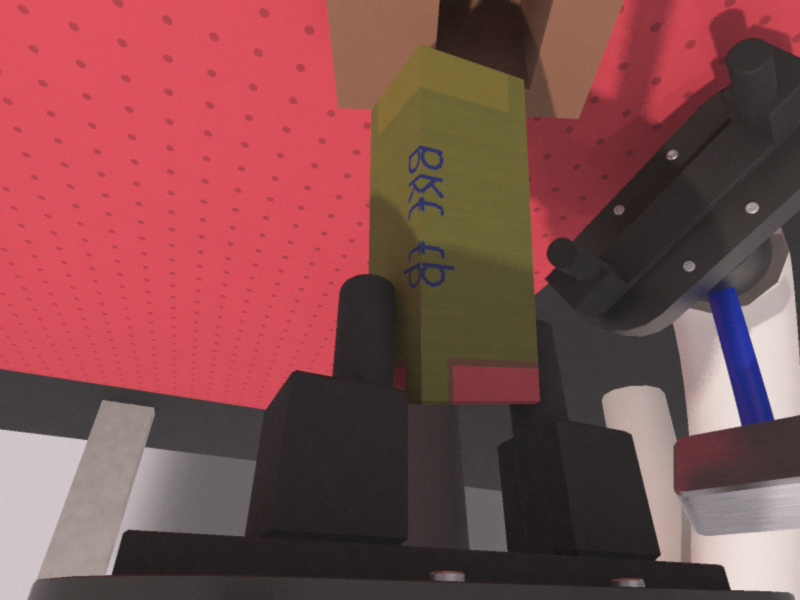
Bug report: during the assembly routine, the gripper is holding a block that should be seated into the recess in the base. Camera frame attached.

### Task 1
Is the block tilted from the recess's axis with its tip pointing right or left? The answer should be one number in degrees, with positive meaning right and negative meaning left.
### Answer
1

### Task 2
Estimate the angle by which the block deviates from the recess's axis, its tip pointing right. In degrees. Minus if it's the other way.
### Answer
1

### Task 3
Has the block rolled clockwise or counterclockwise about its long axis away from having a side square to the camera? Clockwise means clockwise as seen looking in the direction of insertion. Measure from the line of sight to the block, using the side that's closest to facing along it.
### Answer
Clockwise

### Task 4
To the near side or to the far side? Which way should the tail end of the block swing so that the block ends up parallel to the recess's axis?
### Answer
Near side

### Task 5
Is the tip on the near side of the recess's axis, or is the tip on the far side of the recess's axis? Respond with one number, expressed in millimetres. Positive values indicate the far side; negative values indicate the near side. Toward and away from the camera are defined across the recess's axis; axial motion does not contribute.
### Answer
-3.2

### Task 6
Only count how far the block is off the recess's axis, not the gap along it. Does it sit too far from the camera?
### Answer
No.

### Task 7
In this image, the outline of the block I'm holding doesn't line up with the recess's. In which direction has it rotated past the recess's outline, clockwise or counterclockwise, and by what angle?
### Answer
Clockwise, 25°.

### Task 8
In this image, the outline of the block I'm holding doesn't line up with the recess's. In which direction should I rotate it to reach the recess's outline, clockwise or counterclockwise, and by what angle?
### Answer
Counterclockwise, 25°.

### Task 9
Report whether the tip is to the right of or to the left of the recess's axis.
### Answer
Left

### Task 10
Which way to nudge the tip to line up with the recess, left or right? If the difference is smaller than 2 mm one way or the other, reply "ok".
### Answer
Right

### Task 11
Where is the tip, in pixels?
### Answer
[443, 93]

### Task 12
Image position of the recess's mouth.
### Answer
[489, 40]

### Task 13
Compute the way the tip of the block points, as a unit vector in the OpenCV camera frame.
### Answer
[0.00, -0.98, 0.19]

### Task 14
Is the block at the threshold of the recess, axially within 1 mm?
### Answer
No

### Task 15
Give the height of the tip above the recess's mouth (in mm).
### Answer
27.1 mm

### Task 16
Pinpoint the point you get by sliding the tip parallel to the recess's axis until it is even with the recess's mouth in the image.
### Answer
[443, 35]

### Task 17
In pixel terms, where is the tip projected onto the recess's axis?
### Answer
[494, 99]
